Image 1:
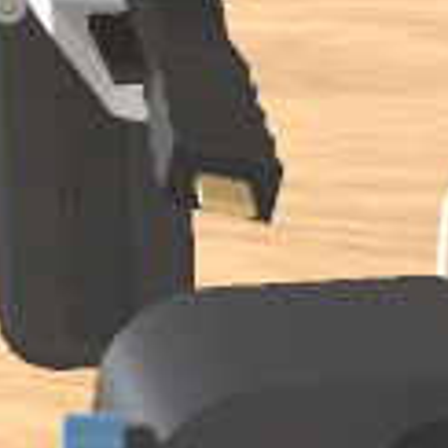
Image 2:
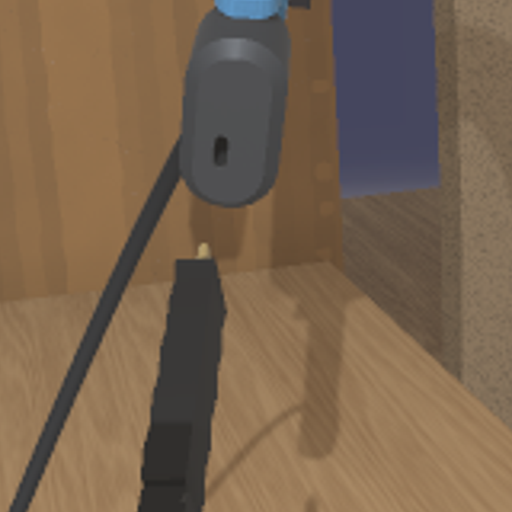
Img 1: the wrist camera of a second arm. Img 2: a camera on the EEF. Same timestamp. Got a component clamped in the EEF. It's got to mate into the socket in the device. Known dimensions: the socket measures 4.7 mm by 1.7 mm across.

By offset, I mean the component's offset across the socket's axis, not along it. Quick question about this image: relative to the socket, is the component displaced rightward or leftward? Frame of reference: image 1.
It's displaced leftward.
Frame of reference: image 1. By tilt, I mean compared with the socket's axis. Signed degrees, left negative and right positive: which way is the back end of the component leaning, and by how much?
+8°
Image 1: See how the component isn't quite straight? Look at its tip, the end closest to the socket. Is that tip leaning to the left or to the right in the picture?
Left
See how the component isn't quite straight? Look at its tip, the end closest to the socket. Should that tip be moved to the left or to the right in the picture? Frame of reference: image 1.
Right
